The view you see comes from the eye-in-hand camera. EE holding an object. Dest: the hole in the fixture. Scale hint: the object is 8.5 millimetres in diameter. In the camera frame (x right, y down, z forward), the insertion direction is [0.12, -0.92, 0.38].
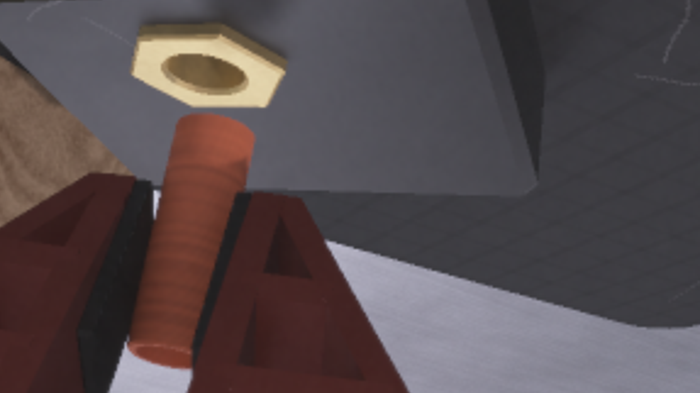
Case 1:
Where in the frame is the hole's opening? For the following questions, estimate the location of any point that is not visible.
(204, 75)
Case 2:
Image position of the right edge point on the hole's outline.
(244, 83)
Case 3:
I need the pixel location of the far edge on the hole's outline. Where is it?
(201, 91)
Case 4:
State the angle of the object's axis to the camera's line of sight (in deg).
64
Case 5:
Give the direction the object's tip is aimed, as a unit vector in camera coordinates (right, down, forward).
[0.13, -0.90, 0.43]
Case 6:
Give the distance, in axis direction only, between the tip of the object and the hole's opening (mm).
8.0
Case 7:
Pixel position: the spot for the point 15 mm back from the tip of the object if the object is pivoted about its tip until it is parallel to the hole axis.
(189, 266)
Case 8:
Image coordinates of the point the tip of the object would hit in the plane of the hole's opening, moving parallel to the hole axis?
(228, 66)
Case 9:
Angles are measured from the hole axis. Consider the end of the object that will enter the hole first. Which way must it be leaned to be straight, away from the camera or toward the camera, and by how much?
Toward the camera, 3°
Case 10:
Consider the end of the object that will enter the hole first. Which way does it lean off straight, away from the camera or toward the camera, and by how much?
Away from the camera, 3°
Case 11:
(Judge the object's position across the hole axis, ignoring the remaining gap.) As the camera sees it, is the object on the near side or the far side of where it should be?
the near side
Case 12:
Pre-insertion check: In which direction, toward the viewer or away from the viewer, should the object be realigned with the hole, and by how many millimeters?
Away from the viewer, 3.4 mm
